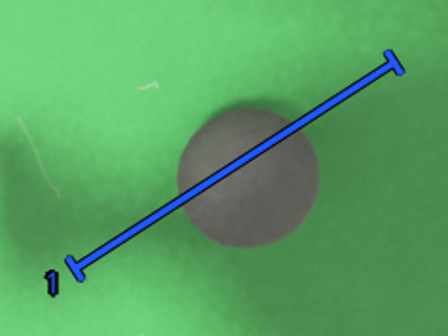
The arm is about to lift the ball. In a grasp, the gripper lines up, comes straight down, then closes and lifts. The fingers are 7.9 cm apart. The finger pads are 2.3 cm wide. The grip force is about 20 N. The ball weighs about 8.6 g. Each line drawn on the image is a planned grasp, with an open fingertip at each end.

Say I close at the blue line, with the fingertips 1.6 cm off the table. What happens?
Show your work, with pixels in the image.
Open fingertips: (75, 268) and (394, 62)
Way in: clear.
The fingers overlap it by 1.4 cm from their tips.
Width at the pads: 2.9 cm
Once gripped, the pads press on it about 10° from head-on.
Weight: about 8.6 g
Center of mass: (246, 179), 0.4 cm horizontally from the middle of where it's gripped
The pads can hold that.
Answer: It's held firmly, and lifts cleanly.
